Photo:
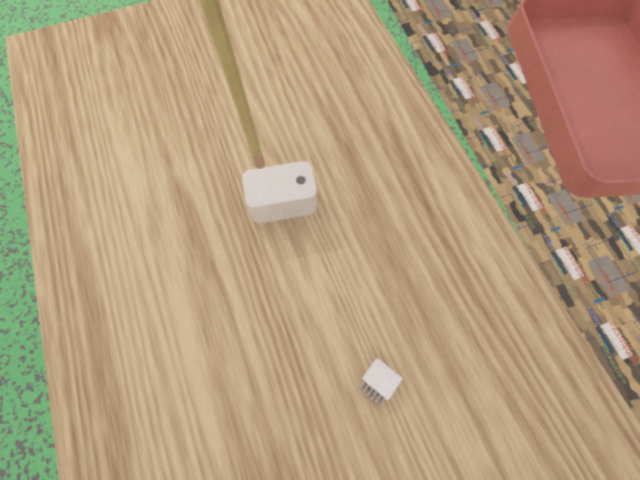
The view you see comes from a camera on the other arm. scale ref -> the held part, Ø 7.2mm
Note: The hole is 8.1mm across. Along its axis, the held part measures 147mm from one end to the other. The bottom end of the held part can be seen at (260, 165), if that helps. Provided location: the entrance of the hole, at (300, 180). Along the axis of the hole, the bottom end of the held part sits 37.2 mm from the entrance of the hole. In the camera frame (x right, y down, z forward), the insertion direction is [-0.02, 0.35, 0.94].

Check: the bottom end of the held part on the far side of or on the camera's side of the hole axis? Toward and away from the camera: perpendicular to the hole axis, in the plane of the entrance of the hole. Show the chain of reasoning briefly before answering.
Leading end at (260, 165), hole at (300, 180)
Gap along the axis ≈ 37.2 mm
Pushed straight in, it lands at (267, 191)
Its miss has a component of 6.4 px towards the camera
Scale that way ≈ 1.12 px/mm
Offset = 6.4 / 1.12 = 5.7 mm
Answer: Camera's side
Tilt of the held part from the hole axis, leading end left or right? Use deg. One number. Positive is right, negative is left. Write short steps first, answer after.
Leading end at (260, 165)
50 mm back along its center line: (243, 112)
If it were straight, that would be at (247, 115)
The difference has a component of 3.0 px left
At about 1.83 px/mm, that's 3.0 / 1.83 = 1.6 mm
Its upper end leans asin(1.6 / 50) = 2° that way, so its leading end points right
Answer: 2
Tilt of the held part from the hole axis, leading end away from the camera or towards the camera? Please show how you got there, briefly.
Leading end at (260, 165)
50 mm back along its center line: (243, 112)
If it were straight, that would be at (247, 115)
The difference has a component of 3.6 px away from the camera
At about 1.46 px/mm, that's 3.6 / 1.46 = 2.5 mm
Its upper end leans asin(2.5 / 50) = 3° that way, so its leading end points towards the camera
Answer: Towards
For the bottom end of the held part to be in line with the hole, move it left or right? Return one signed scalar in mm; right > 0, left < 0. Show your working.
Leading end at (260, 165), hole at (300, 180)
Gap along the axis ≈ 37.2 mm
Pushed straight in, it lands at (267, 191)
Its miss has a component of 35.2 px left
Scale that way ≈ 1.28 px/mm
Offset = 35.2 / 1.28 = 27.5 mm
Answer: 27.5
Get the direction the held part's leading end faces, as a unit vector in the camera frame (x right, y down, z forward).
[0.03, 0.39, 0.92]
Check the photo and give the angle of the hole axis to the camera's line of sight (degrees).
30 degrees
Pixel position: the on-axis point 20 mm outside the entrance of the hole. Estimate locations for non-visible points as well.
(299, 166)
